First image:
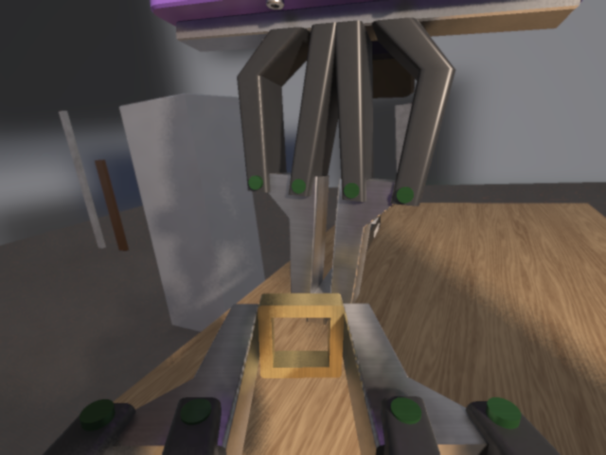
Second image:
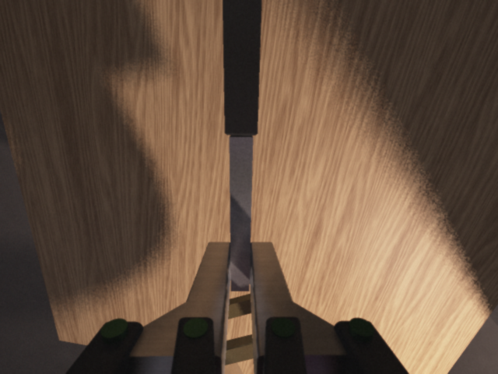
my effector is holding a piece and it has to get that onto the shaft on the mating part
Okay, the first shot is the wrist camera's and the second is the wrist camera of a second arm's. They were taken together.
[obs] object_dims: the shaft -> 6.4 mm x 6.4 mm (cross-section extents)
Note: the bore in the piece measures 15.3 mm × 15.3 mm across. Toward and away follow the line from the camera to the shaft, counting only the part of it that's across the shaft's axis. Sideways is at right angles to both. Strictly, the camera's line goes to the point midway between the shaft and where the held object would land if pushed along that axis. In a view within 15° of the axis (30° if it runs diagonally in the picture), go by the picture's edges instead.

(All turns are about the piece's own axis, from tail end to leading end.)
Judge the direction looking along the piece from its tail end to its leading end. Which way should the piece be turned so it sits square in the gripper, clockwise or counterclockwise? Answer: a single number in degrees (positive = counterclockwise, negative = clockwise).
0
